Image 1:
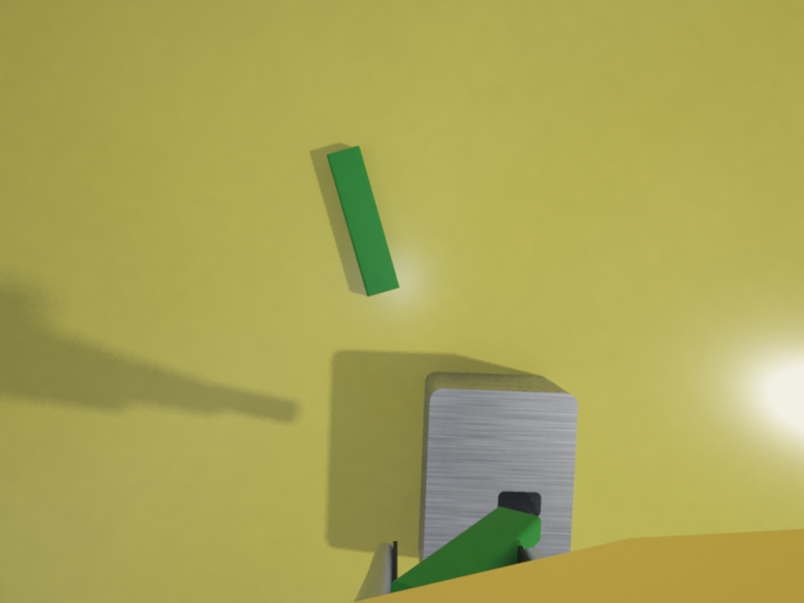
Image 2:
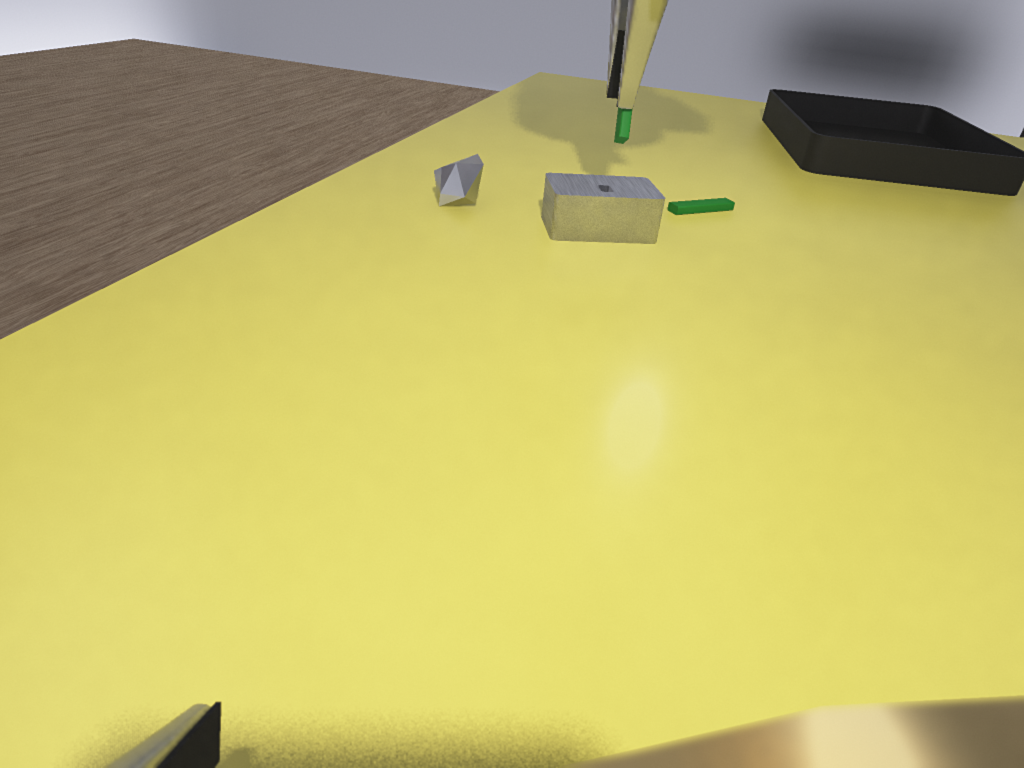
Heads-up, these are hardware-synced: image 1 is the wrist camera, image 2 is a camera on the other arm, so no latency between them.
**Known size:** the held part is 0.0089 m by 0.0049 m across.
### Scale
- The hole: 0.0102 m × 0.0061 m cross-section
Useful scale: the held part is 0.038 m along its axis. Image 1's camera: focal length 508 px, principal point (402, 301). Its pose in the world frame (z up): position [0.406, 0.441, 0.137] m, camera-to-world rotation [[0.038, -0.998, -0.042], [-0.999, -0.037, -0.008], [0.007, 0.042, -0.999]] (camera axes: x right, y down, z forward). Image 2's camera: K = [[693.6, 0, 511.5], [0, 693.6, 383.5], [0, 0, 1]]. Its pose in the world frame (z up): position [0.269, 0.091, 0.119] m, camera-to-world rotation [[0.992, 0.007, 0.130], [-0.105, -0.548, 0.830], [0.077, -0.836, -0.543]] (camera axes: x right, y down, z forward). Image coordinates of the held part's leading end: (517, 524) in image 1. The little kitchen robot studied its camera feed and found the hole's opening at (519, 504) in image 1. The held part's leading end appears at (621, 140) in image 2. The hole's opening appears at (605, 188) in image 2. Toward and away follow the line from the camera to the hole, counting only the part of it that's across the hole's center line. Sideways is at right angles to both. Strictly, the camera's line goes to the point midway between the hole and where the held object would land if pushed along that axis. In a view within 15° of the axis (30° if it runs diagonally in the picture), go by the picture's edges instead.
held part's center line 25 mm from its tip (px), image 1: (463, 571)
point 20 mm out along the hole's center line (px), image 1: (543, 550)
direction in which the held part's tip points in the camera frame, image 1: [0.52, 0.09, 0.85]
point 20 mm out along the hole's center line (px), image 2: (612, 145)
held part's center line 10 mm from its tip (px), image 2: (623, 118)
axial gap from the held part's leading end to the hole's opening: 21.3 mm
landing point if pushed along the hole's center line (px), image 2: (614, 185)
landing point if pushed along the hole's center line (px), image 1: (496, 480)

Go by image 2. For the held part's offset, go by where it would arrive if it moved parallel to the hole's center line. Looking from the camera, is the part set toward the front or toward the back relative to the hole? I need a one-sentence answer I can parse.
It is set toward the back.

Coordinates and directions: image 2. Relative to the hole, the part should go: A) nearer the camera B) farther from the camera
A

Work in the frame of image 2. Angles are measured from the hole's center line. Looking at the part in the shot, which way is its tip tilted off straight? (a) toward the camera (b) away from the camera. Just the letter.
a

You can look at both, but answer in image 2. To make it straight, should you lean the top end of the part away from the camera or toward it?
toward

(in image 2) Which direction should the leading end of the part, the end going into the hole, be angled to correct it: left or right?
left

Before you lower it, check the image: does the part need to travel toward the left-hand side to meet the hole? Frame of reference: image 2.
Yes

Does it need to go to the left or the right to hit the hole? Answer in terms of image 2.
left
